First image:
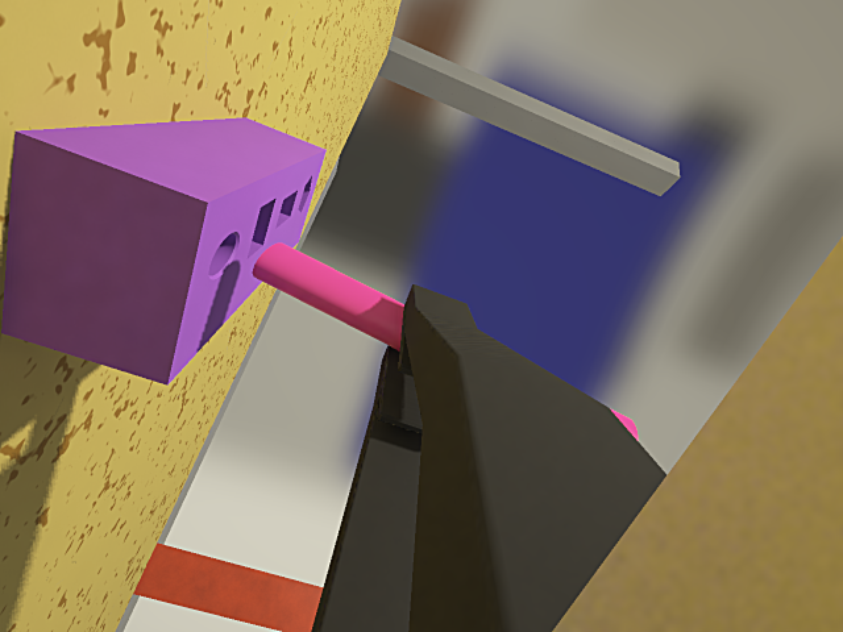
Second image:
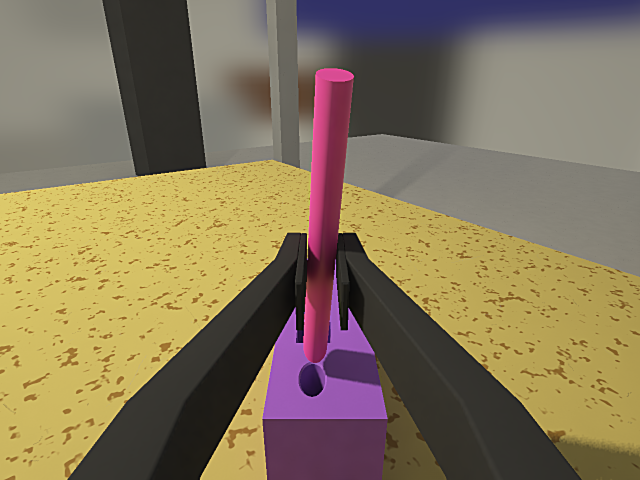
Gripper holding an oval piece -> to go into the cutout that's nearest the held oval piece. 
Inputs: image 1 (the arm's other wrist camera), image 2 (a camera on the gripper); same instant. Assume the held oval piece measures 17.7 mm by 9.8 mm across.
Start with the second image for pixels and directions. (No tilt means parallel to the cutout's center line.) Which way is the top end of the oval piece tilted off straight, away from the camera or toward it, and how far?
Toward the camera, 11 degrees
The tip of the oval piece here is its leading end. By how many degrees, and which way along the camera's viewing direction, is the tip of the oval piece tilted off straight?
11° away from the camera
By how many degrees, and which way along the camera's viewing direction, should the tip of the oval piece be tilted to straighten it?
11° toward the camera
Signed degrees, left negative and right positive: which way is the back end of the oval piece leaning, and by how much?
+3°
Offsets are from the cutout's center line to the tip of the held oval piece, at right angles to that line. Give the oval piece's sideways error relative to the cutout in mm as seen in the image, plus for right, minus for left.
+1.1 mm
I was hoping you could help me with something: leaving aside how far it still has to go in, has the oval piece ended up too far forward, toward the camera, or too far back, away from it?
back
